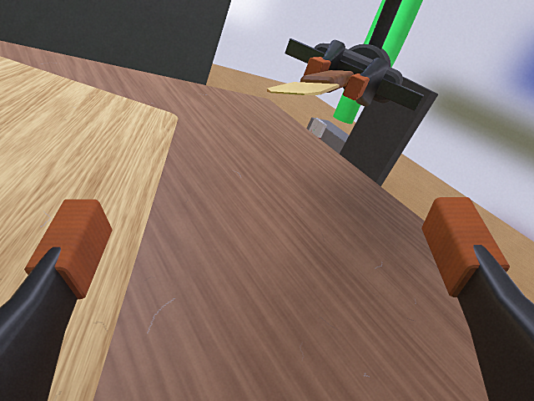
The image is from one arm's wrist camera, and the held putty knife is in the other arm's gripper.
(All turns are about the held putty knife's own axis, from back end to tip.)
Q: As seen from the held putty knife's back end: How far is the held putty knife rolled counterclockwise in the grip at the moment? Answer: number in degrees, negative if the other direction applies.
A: -19.7
